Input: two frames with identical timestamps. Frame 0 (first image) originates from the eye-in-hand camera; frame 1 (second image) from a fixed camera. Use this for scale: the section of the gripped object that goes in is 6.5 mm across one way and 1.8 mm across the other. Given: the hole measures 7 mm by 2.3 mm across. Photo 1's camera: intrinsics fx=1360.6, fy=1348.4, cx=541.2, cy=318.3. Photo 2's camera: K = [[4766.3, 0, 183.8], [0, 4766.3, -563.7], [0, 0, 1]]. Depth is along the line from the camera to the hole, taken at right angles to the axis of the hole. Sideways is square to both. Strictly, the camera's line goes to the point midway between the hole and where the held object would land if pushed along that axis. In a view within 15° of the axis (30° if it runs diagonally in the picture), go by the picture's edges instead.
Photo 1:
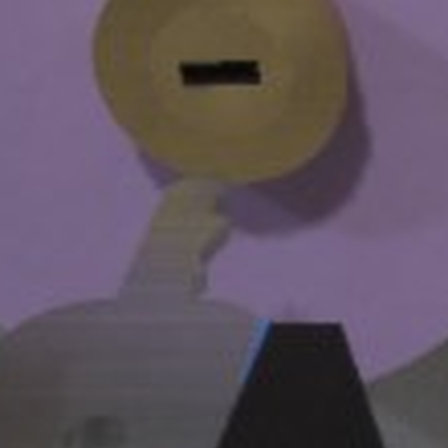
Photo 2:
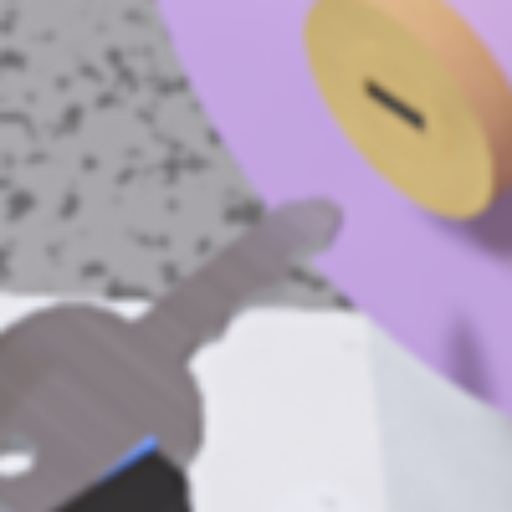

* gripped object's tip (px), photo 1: [212, 180]
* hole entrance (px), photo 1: [220, 73]
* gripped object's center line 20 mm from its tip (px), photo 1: [159, 308]
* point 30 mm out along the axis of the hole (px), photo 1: [140, 248]
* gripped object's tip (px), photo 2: [335, 209]
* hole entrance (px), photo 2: [396, 105]
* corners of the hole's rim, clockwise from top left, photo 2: [365, 76], [425, 116], [426, 135], [367, 95]
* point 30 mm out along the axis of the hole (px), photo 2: [139, 309]
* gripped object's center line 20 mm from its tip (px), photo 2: [163, 344]
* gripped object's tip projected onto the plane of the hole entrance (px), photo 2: [398, 158]
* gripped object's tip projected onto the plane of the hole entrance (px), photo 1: [228, 140]

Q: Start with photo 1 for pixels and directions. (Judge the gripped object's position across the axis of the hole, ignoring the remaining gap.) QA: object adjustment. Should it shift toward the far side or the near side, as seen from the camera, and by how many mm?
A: Near side, 6 mm

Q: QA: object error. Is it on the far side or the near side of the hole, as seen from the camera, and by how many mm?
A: Far side, 6 mm

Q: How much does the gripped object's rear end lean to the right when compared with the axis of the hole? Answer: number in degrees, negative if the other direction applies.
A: 0

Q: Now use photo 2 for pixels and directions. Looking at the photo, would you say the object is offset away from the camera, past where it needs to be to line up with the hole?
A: Yes

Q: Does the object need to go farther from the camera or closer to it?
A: Closer to the camera, by 6 mm.

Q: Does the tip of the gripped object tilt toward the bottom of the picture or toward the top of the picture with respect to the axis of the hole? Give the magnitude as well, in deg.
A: 0°

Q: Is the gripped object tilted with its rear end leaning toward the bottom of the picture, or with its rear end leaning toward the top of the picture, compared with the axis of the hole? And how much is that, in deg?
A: 0°
